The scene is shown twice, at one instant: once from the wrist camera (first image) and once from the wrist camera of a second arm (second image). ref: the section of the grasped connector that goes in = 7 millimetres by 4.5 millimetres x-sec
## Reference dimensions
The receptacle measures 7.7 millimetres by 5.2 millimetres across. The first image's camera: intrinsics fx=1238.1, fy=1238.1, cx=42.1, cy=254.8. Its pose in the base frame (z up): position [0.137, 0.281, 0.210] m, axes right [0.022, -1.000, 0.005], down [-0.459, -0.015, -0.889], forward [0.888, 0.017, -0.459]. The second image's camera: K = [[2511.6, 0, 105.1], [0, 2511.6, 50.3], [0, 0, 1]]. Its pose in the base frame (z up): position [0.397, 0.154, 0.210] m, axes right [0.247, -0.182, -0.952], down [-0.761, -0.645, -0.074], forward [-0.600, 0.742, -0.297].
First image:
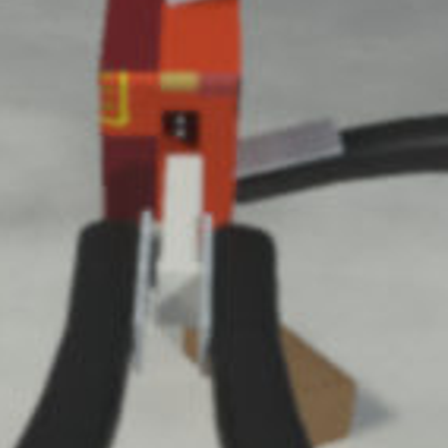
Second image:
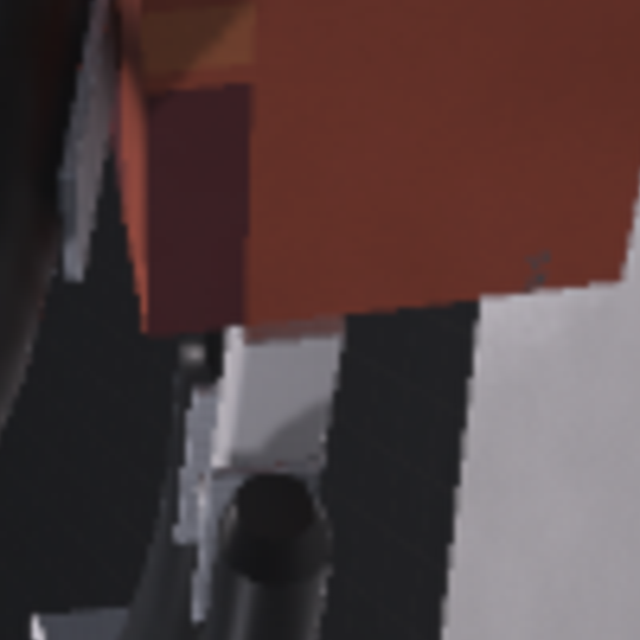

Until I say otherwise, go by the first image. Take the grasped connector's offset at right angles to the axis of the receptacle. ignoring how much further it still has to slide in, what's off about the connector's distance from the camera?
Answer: it's too far
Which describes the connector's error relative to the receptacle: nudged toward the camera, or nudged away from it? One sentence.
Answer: It's nudged away from the camera.
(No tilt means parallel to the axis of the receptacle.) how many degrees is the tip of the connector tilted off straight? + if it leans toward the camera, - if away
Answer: -4°
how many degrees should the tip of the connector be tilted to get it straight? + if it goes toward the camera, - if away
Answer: +4°
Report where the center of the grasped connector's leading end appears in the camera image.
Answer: [184, 176]
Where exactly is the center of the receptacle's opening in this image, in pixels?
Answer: [180, 133]
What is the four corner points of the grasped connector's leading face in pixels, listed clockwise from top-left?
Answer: [167, 154], [202, 155], [200, 198], [165, 197]
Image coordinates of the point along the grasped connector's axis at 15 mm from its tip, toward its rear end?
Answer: [180, 250]
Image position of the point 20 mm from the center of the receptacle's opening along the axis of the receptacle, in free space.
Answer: [177, 236]
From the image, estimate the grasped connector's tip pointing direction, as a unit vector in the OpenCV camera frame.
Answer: [0.11, -0.64, 0.76]
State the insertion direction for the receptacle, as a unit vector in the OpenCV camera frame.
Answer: [0.10, -0.69, 0.72]
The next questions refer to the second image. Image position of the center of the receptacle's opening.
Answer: [268, 239]
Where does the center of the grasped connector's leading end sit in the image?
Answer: [288, 312]
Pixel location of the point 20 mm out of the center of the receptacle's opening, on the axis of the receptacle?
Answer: [261, 420]
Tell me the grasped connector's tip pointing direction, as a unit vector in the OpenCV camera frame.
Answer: [0.04, -0.70, -0.72]
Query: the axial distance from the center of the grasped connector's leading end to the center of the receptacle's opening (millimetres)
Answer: 7.1
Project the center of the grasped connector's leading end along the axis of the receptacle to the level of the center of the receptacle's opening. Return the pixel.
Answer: [292, 244]
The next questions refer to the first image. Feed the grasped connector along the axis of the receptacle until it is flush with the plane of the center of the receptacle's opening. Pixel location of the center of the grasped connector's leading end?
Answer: [184, 142]
